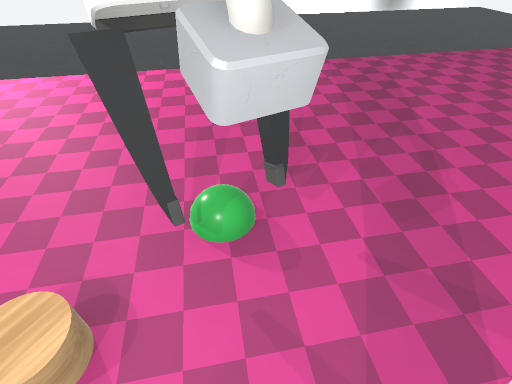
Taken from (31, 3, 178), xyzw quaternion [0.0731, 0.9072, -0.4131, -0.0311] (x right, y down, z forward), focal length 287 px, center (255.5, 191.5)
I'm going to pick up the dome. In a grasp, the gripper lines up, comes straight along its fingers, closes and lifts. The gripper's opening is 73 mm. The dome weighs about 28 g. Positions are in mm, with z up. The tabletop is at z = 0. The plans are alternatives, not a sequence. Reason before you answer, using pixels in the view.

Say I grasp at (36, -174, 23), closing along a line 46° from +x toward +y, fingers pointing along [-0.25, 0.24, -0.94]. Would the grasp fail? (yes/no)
Open fingertips: (183, 222) and (242, 172)
Their height above the table: 23 mm
Way in: clear.
The fingers overlap it by 5 mm from their tips.
They meet a corner or a slope.
That's too steep for friction to hold.
Answer: yes

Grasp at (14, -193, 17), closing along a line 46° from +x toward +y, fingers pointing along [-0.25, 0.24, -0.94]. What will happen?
Open fingertips: (213, 207) and (263, 163)
Their height above the table: 17 mm
Way in: a finger hits the dome at (206, 197).
Answer: A finger hits the dome on the way in.
